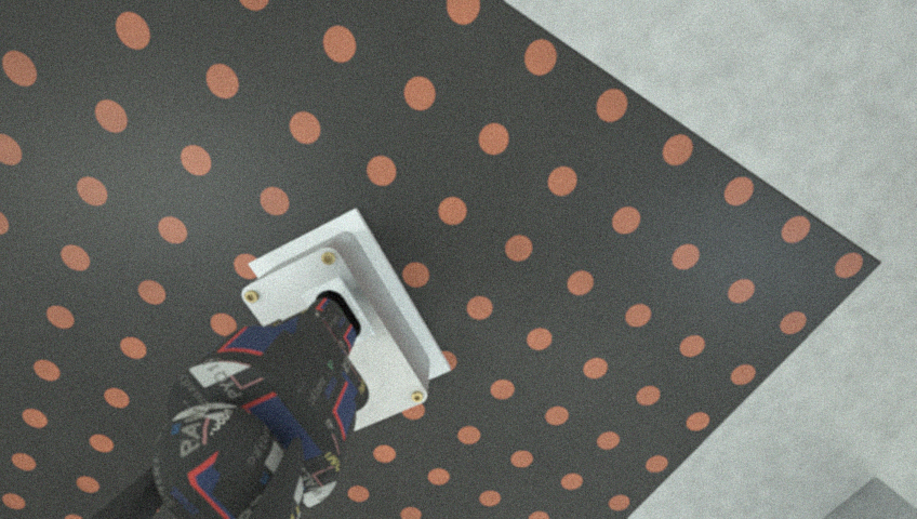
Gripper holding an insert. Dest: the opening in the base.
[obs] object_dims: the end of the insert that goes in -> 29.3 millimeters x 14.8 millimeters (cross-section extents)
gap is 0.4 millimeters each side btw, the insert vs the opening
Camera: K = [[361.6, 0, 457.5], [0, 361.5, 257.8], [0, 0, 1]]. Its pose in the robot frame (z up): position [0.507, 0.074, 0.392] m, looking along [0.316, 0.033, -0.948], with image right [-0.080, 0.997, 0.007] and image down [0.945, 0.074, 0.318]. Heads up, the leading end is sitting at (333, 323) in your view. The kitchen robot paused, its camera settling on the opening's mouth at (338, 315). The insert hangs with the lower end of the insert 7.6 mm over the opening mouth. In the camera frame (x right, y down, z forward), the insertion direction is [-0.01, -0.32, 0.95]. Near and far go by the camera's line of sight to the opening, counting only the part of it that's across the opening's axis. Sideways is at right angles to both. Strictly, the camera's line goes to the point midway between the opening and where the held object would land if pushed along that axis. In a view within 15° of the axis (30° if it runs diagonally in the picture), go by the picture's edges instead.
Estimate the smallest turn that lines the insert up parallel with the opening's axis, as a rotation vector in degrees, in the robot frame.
[0, 0, 0]
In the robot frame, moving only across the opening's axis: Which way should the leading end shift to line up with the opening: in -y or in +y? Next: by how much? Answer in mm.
0 mm
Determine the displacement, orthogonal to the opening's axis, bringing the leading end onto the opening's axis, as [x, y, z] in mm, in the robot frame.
[-0.1, 0.0, 0.0]
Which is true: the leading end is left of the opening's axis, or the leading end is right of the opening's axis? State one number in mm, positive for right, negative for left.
0
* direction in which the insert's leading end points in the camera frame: [-0.01, -0.32, 0.95]
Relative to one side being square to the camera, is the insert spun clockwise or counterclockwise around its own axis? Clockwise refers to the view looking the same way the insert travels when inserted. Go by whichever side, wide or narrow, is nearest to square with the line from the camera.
clockwise
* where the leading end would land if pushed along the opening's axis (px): (338, 315)
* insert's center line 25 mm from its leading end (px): (314, 352)
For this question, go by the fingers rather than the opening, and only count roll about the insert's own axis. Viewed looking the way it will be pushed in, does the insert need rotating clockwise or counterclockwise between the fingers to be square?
clockwise
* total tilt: 0.0°
